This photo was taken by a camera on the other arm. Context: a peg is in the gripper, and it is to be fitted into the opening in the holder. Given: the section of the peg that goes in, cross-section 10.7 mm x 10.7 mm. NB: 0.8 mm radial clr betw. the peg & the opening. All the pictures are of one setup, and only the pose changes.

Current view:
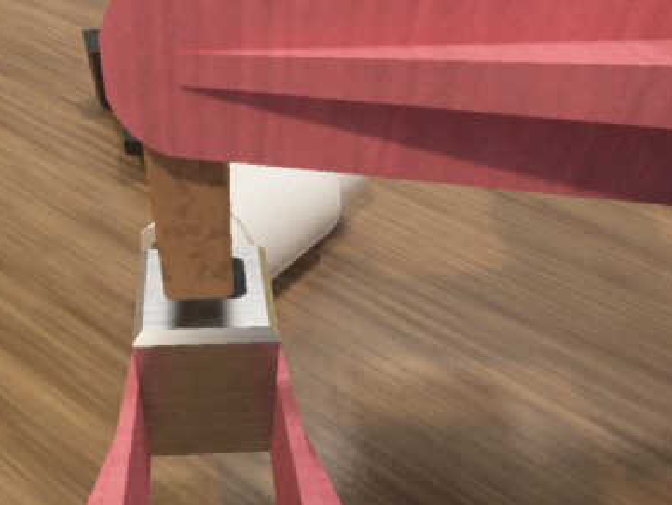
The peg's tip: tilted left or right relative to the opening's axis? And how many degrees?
2° right
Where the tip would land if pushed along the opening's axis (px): (199, 295)

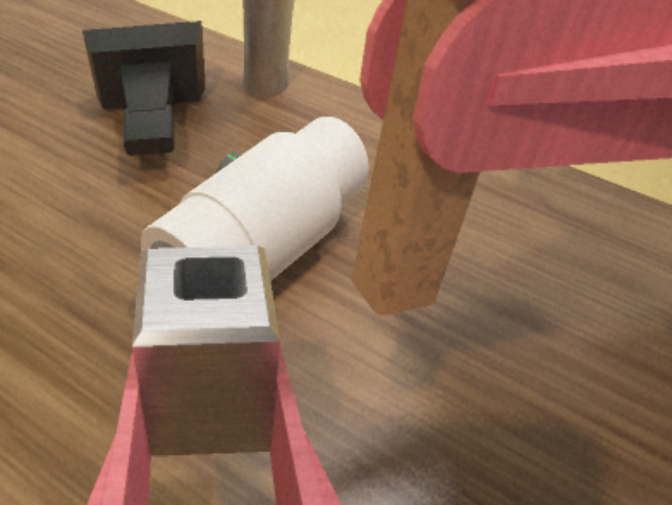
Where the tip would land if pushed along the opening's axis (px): (391, 291)

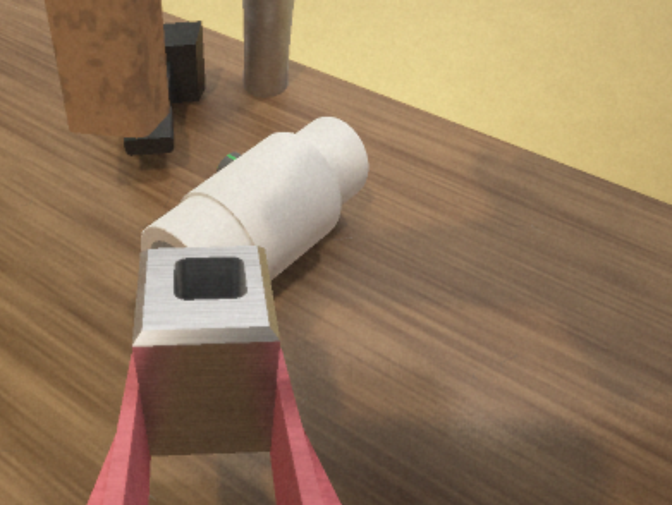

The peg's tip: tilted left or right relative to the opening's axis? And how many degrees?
0°
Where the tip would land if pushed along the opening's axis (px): (143, 292)

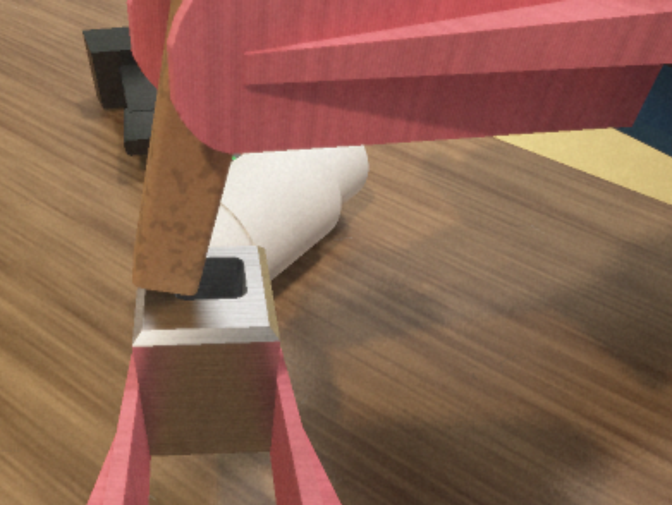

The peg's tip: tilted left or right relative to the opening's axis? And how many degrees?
14° left
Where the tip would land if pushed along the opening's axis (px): (165, 279)

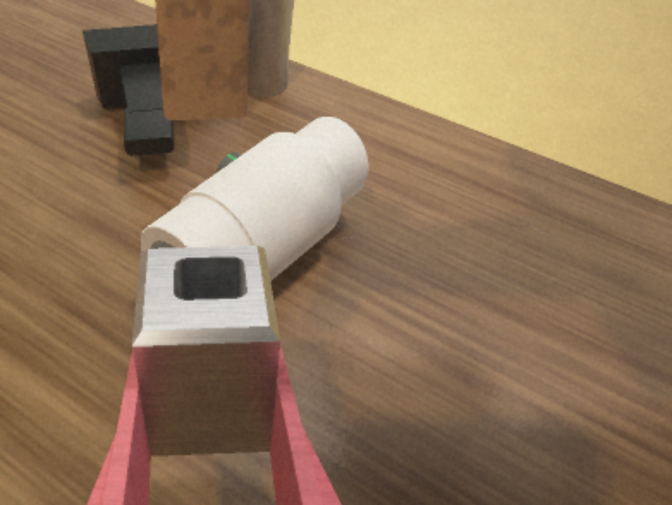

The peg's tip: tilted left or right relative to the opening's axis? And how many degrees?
0°
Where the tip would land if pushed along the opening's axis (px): (209, 277)

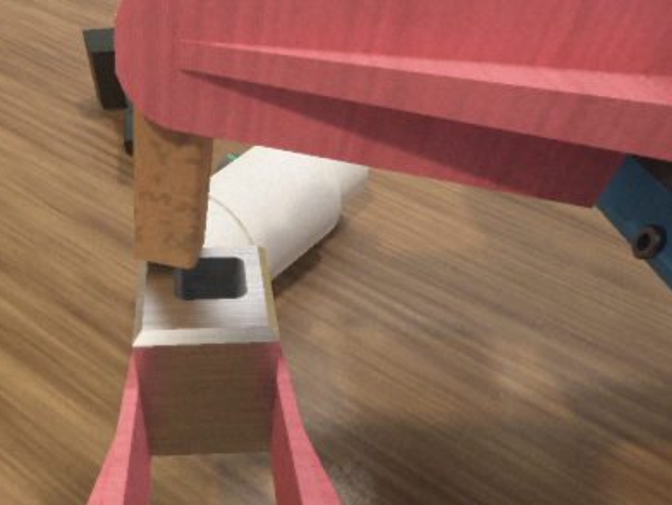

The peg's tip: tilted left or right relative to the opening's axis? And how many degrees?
6° left
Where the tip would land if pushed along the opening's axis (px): (171, 253)

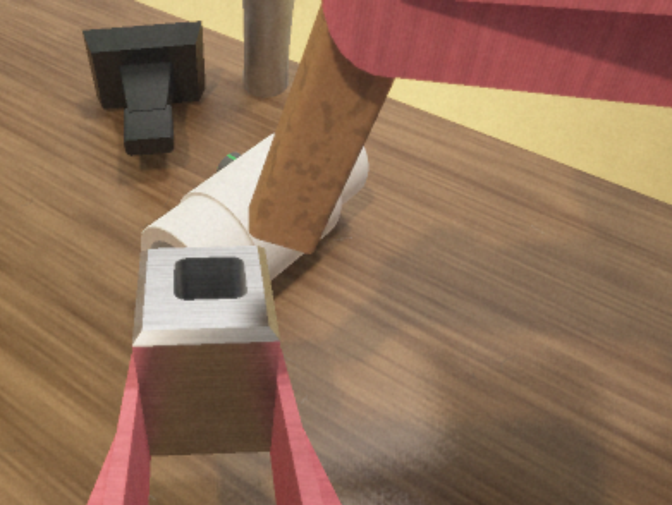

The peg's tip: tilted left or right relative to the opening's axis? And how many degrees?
17° left
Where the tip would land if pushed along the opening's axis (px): (277, 275)

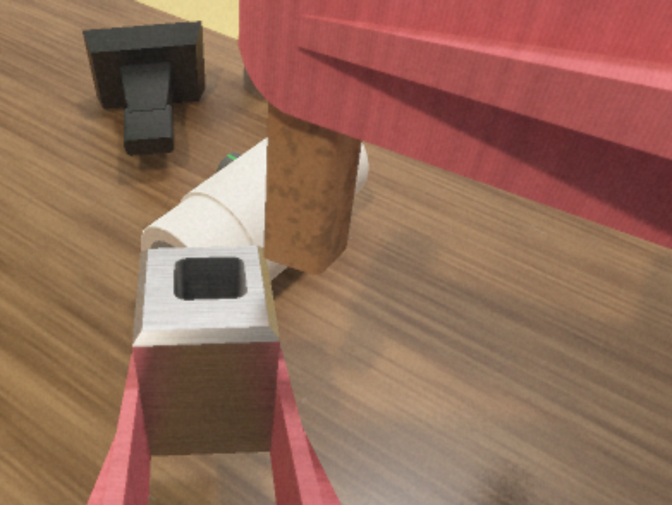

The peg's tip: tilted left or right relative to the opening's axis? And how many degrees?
1° right
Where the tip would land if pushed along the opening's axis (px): (302, 276)
